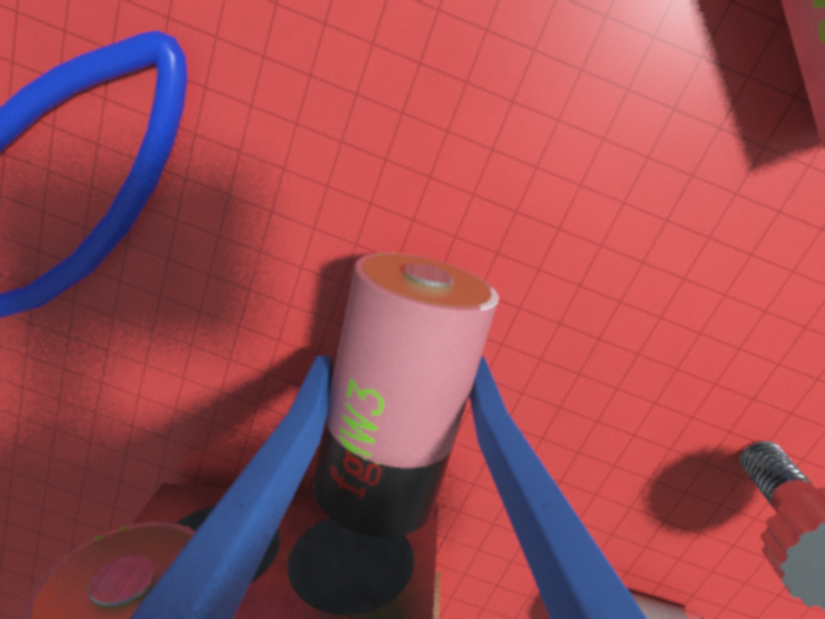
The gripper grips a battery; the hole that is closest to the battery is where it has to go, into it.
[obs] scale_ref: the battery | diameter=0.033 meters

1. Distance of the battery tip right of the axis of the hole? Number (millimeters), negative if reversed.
+6.2

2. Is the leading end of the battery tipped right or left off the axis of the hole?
left

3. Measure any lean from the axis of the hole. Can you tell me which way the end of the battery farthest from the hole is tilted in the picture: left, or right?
Right

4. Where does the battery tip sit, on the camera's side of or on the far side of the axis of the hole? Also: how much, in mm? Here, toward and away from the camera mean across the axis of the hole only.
3.6 mm to the far side

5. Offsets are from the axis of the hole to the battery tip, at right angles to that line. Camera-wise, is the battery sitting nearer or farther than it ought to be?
farther

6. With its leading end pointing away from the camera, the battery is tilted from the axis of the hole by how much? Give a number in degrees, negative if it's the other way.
+1

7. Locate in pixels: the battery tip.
(374, 490)

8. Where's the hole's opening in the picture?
(351, 559)

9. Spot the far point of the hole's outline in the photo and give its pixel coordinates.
(352, 513)

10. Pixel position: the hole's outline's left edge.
(287, 561)

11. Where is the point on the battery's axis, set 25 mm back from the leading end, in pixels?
(394, 411)

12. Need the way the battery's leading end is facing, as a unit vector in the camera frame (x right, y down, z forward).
[-0.22, 0.91, 0.36]

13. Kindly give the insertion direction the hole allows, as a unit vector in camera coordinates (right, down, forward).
[-0.03, 0.93, 0.36]

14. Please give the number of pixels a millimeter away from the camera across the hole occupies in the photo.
2.9

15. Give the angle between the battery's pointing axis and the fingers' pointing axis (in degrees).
90

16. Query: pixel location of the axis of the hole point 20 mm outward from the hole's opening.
(351, 500)

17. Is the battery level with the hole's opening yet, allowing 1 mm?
no

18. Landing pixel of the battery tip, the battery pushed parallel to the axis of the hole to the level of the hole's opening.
(374, 547)

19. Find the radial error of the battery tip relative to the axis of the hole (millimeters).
7.1
